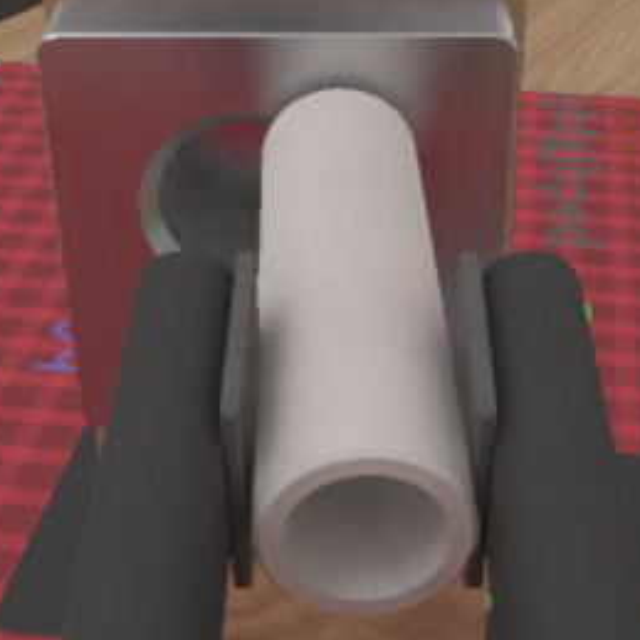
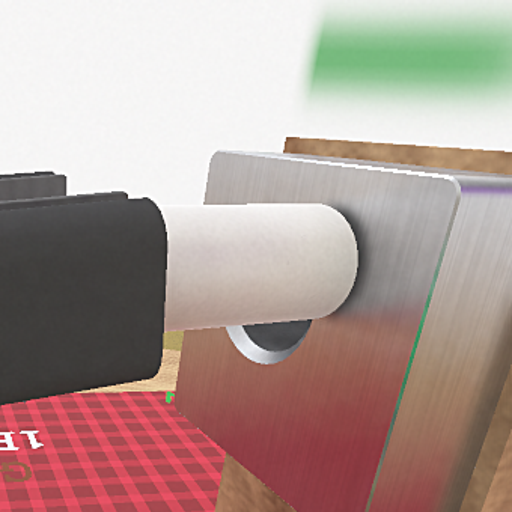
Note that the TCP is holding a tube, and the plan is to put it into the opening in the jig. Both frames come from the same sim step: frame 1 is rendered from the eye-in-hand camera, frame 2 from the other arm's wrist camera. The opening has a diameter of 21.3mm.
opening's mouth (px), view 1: (246, 209)
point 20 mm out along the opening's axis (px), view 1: (232, 304)
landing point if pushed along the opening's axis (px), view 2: (317, 262)
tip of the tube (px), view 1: (339, 157)
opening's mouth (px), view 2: (263, 291)
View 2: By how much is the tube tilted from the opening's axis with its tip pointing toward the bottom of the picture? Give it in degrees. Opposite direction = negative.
-1
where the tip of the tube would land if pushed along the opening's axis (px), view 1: (339, 152)
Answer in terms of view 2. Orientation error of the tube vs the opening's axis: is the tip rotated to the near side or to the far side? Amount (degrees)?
2° to the far side
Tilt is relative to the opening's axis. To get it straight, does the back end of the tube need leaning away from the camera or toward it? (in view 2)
Away from the camera
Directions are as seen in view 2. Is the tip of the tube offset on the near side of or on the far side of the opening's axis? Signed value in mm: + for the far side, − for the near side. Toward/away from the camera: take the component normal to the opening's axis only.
-13
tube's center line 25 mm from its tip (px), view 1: (347, 278)
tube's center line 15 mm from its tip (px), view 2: (229, 266)
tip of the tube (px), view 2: (310, 262)
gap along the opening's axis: 1 mm
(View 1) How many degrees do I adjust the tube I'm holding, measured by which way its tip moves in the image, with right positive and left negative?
3°
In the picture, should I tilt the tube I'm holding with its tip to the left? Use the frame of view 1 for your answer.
No
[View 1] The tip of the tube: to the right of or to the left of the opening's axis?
right
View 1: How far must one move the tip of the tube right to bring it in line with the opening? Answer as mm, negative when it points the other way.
-10
